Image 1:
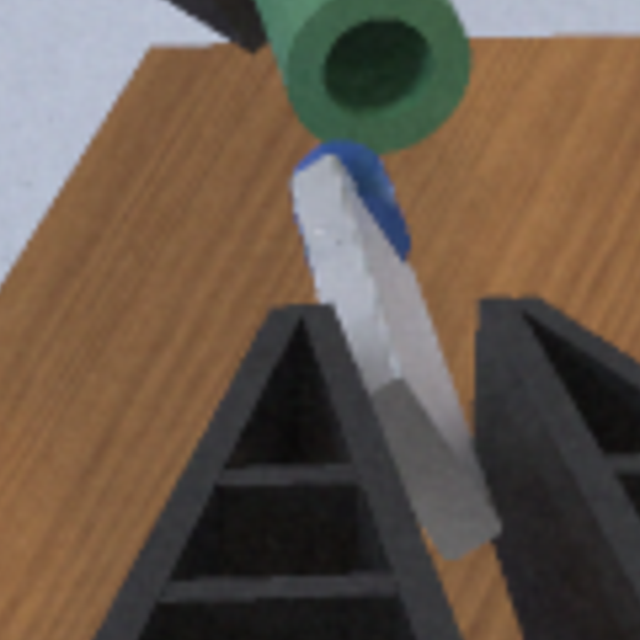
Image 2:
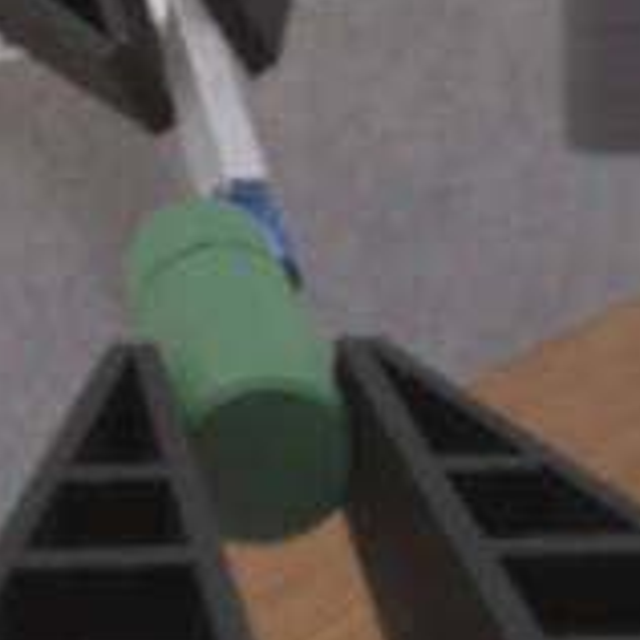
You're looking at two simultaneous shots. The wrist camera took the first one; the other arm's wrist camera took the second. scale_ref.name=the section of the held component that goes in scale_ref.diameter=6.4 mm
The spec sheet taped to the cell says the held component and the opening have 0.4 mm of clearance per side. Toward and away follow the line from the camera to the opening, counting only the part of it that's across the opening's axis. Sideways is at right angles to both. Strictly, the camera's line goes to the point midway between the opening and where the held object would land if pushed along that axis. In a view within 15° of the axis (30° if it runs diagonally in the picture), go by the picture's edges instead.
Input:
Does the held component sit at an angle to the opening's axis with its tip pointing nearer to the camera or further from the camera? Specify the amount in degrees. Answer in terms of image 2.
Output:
11 deg further
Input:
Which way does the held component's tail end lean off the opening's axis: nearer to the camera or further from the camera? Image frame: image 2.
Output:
nearer
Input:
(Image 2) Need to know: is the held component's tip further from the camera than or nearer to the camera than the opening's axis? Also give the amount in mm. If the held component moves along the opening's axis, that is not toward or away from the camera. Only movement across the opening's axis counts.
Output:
5.1 mm further
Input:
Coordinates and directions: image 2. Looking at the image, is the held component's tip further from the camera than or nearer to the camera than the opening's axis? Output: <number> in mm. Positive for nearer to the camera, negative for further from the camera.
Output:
-5.1
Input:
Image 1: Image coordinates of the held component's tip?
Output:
[339, 187]
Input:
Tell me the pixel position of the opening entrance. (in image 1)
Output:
[378, 70]
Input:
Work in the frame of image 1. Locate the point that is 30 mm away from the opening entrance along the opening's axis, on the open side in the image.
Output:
[467, 286]
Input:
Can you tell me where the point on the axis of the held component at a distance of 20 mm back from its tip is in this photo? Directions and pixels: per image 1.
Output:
[369, 284]
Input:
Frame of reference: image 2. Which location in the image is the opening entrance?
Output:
[200, 271]
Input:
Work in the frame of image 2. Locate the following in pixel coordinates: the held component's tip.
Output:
[262, 286]
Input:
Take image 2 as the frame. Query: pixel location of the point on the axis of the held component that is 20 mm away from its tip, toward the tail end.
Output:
[225, 168]
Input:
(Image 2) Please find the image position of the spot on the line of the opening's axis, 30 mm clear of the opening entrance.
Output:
[160, 155]
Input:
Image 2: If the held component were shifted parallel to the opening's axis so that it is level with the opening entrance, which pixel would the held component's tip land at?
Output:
[271, 308]
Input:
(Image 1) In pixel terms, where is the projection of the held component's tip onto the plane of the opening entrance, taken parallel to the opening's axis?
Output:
[328, 154]
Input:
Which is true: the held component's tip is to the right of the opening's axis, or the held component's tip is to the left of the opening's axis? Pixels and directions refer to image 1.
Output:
left
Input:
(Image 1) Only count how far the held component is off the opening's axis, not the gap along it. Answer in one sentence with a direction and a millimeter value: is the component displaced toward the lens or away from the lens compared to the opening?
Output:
It is displaced 4.4 mm away from the lens.
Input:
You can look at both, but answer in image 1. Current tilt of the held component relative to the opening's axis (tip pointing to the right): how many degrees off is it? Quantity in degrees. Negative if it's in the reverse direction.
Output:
+1
